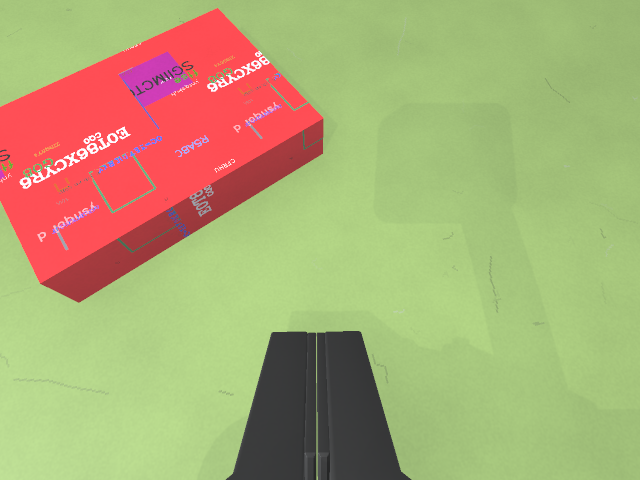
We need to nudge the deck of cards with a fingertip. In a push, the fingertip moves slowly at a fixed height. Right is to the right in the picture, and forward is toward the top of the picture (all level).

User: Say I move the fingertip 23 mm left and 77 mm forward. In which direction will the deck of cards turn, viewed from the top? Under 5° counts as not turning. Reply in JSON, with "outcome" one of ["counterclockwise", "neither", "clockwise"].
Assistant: {"outcome": "counterclockwise"}

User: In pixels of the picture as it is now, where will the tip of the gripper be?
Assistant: (249, 118)

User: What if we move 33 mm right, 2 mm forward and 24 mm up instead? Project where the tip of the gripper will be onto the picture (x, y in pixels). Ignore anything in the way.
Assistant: (480, 328)

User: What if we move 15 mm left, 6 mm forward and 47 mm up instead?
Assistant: (214, 272)
